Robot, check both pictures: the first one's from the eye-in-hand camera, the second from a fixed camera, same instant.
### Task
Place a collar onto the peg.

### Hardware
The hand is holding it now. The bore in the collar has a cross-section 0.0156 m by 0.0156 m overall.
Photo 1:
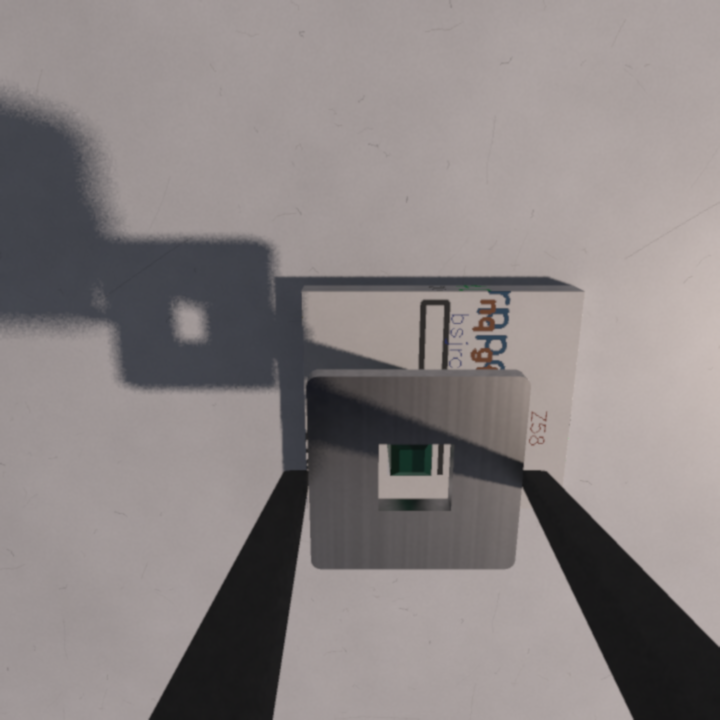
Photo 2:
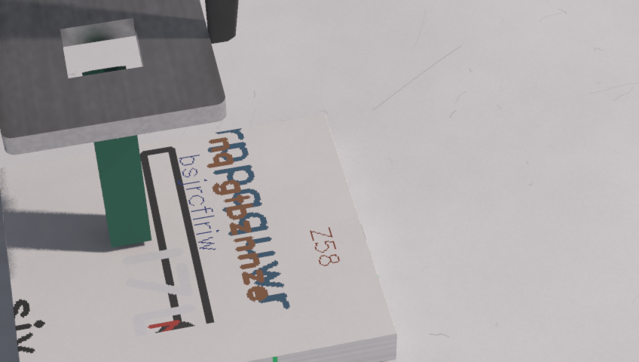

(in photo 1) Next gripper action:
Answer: It's lined up and straight, so guide it straight on.

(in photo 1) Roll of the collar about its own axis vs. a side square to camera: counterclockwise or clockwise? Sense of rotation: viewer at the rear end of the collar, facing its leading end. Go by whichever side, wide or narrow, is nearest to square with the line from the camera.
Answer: clockwise
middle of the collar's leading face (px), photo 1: (413, 467)
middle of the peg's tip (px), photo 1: (412, 461)
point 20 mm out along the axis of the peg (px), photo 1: (420, 509)
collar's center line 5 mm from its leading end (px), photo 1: (415, 478)
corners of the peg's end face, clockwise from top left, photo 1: (399, 449), (425, 449), (424, 472), (399, 472)
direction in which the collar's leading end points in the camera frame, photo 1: [0.00, -0.29, 0.96]
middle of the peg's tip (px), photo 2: (105, 77)
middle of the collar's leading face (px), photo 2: (104, 65)
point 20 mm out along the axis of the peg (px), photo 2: (94, 4)
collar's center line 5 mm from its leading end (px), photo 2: (101, 47)
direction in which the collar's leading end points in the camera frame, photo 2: [0.01, 0.69, 0.73]
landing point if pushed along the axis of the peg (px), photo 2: (105, 76)
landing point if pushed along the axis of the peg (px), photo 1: (412, 460)
